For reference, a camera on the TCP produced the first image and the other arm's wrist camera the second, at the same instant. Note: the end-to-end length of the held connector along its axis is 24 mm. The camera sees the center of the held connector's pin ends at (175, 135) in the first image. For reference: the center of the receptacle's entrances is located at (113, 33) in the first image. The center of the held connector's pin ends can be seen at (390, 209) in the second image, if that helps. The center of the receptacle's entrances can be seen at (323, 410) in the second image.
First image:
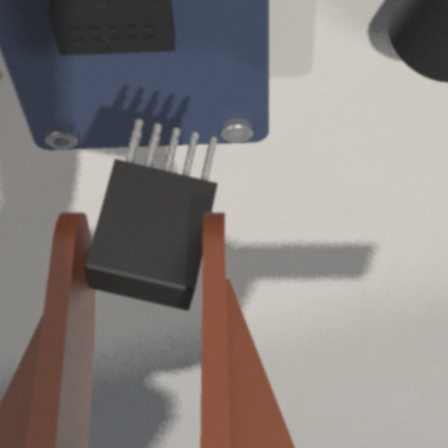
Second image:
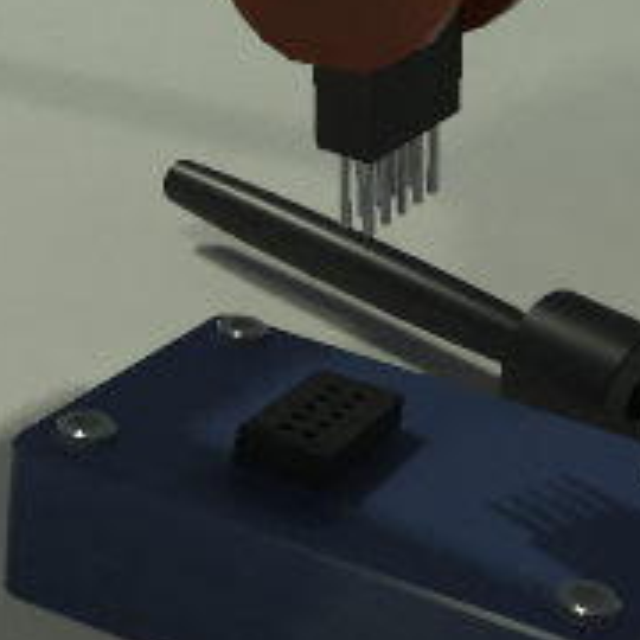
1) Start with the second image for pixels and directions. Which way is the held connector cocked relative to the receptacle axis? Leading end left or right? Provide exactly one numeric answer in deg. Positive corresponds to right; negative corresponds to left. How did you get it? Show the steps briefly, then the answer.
Leading end at (390, 209)
10 mm back along its center line: (389, 106)
If it were straight, that would be at (406, 102)
The difference has a component of 16.0 px left
At about 11.28 px/mm, that's 16.0 / 11.28 = 1.4 mm
Its rear end leans asin(1.4 / 10) = 8° that way, so its leading end points right
=> +8

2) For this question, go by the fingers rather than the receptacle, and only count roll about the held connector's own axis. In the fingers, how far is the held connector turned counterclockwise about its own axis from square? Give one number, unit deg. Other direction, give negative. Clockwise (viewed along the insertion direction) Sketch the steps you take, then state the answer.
Across its leading end, its midline runs from (374, 204) to (405, 213)
Square in the fingers, that would run from (373, 205) to (407, 212)
So it's rolled about 9° clockwise
=> -9

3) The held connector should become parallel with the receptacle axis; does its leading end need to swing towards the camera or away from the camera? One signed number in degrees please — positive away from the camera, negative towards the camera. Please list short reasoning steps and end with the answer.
If it were straight, the held connector would be seen about 72° from end-on
It's seen about 63° from end-on
Its rear end leans 72 - 63 = 9° towards the camera, so its leading end points away from the camera
=> -9

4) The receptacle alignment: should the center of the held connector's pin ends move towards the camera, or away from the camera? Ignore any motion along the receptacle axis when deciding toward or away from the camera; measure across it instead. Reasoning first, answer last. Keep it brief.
The second image: leading end at (390, 209), receptacle at (323, 410)
The first image: leading end at (175, 135), receptacle at (113, 33)
Let g be the gap along the axis, d the offset away from the second image's camera, and s the offset to the right in the second image
s ≈ 3.4 mm
In the second image it looks 19.2 mm out along the axis: 0.9 g + 0.43 d = 19.2
In the first image it looks 8.7 mm across the axis (right is positive): 0.86 d + 0.5 s = 8.7
Solving: g = 17.4 mm, d = 8.1 mm
=> Towards

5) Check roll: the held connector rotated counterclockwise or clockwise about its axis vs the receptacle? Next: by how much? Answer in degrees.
Clockwise, 11°

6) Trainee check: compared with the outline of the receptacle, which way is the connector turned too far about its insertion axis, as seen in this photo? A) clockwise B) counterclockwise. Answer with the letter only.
A

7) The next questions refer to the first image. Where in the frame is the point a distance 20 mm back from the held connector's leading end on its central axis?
(144, 262)

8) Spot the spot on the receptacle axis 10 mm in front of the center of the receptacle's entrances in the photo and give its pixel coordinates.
(111, 92)

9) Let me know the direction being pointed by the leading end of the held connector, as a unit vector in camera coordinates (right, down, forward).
[0.17, -0.86, 0.48]

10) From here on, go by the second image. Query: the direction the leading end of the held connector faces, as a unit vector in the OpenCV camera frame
[0.00, 0.81, 0.58]

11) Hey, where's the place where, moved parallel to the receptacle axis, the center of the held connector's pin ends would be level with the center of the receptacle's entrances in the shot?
(364, 380)

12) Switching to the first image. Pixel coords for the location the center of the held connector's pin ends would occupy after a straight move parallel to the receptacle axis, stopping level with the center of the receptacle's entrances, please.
(175, 31)
